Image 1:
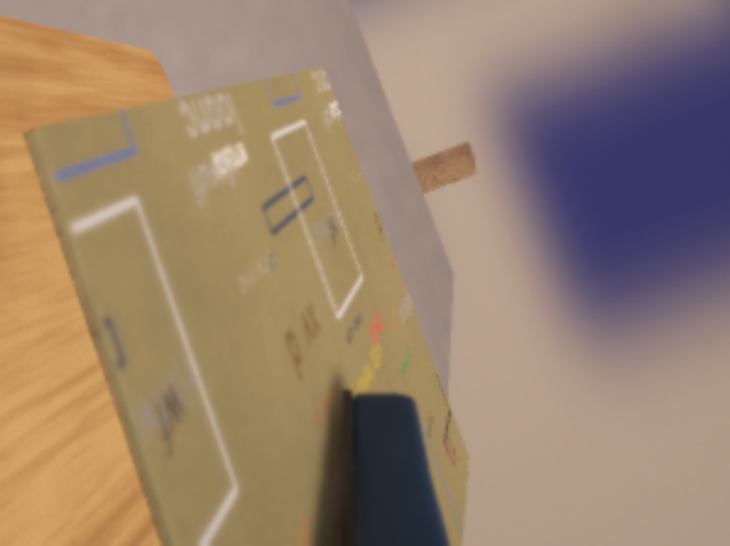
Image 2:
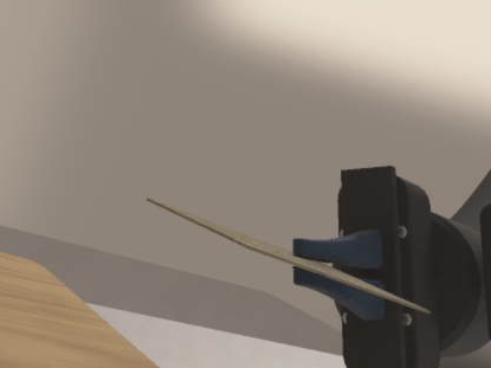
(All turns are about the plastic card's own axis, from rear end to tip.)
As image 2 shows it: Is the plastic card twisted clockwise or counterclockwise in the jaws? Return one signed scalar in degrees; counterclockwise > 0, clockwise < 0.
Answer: -21.1
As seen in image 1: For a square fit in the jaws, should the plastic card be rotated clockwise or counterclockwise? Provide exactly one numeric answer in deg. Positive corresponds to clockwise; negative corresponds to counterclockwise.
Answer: 21.1
